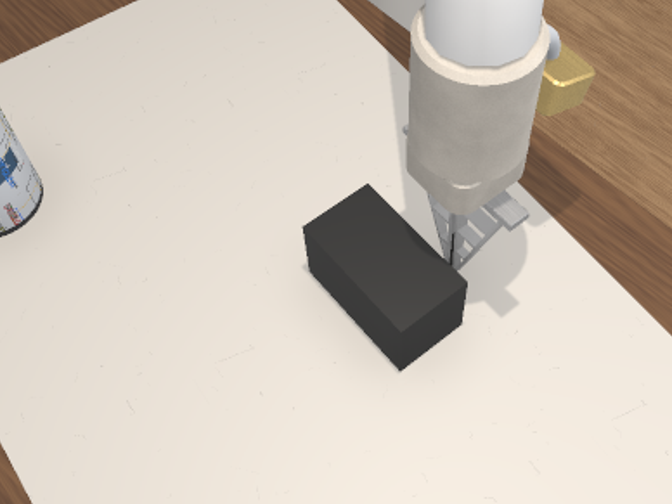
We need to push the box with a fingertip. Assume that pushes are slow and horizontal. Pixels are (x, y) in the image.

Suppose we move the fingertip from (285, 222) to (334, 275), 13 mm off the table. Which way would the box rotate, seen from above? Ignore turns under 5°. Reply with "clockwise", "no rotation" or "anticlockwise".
anticlockwise
